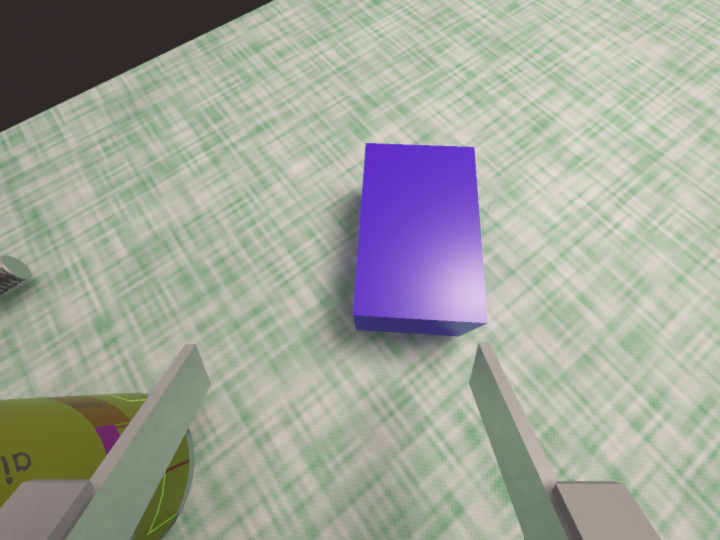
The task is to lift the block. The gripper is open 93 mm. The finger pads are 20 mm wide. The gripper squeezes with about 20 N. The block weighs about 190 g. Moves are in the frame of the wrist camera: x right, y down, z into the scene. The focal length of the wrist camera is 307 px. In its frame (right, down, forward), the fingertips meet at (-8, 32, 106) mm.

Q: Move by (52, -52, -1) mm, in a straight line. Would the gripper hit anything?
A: No.
